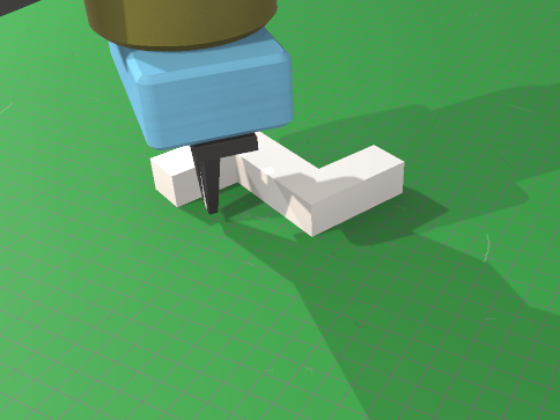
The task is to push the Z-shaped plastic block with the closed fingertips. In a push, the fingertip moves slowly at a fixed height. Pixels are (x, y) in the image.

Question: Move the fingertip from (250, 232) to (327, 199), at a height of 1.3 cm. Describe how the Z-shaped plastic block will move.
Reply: It slides, and turns counterclockwise by about 15° (seen from above).
